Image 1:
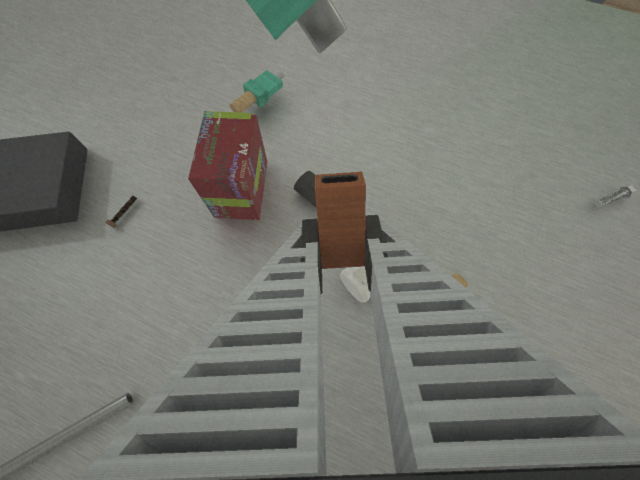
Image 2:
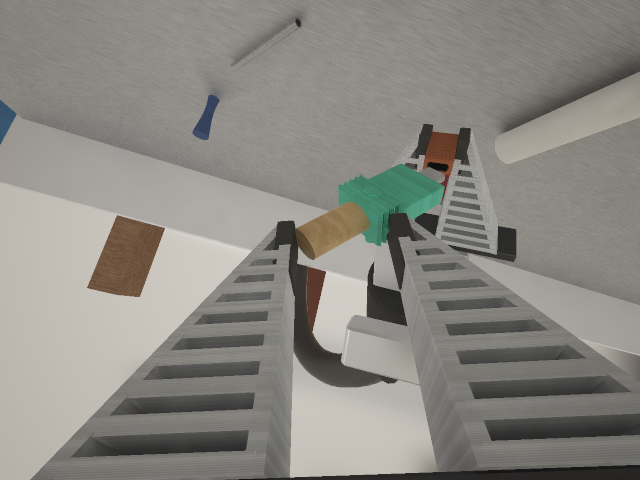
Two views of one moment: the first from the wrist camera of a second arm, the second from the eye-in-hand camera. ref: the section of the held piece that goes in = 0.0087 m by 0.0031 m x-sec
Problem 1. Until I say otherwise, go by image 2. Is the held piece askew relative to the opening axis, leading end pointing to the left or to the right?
right
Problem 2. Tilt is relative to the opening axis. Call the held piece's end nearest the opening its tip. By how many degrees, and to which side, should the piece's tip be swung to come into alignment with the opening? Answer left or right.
34 degrees, left
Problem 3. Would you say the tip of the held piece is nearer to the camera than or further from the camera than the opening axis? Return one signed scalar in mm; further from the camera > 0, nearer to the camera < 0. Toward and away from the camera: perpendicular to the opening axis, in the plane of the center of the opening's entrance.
-14.4
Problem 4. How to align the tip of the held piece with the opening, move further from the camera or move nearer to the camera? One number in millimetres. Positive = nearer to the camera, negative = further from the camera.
-14.4
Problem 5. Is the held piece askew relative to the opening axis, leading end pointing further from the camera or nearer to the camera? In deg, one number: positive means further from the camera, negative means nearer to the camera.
-1
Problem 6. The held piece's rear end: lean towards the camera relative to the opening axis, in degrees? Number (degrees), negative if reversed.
-1
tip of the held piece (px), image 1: (333, 41)
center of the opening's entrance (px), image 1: (339, 178)
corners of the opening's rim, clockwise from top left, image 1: (322, 176), (356, 174), (357, 180), (322, 183)
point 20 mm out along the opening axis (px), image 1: (336, 100)
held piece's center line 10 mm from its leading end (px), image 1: (307, 1)
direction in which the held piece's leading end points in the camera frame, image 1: [0.61, 0.62, 0.50]
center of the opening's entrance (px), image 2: (437, 167)
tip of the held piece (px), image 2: (436, 173)
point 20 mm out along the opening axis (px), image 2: (432, 190)
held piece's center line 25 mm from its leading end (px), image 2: (388, 199)
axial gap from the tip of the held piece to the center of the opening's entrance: 30.0 mm
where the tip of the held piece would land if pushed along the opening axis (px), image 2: (444, 138)
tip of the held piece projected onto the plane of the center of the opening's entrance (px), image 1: (337, 156)
